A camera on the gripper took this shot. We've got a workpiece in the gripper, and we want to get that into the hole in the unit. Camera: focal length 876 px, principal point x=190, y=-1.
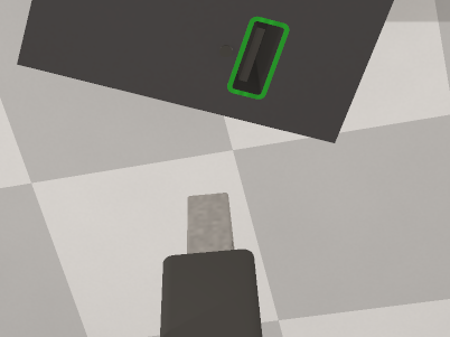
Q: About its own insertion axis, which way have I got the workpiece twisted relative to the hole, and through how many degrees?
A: Counterclockwise, through 22.3 degrees.

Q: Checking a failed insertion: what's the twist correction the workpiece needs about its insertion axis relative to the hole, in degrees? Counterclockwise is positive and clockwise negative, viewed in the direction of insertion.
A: -22.3°

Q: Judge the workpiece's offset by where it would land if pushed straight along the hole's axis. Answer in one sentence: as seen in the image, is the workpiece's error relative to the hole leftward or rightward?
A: Its error is leftward.
